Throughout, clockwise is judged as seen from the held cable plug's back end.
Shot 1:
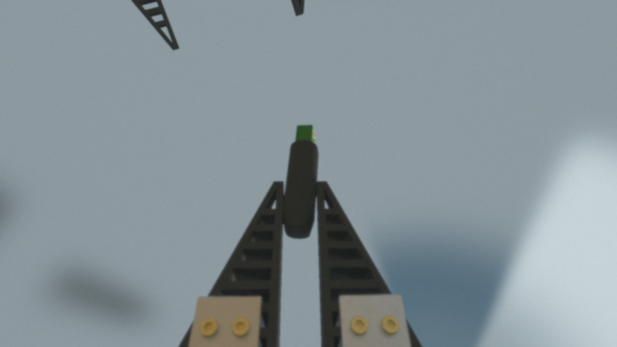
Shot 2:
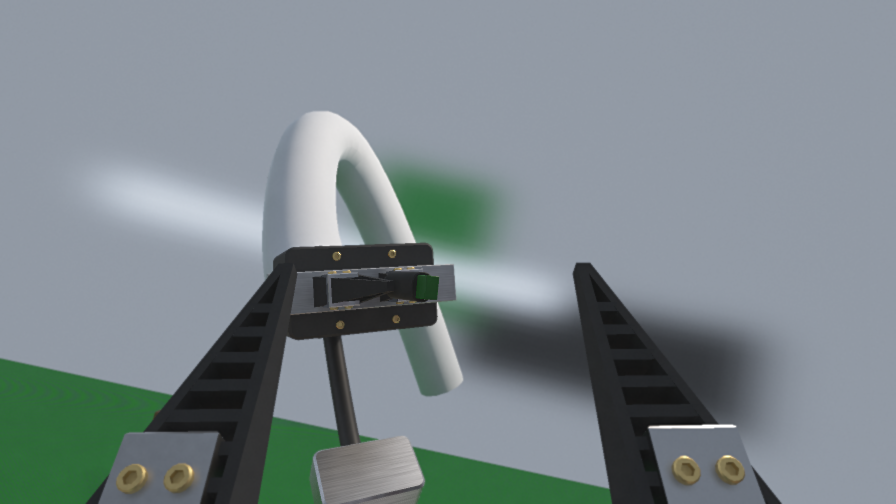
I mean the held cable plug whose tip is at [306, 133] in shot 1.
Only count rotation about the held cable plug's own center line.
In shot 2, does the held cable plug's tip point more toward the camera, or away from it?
toward
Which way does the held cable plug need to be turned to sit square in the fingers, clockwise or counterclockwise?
clockwise
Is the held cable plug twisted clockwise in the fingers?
no
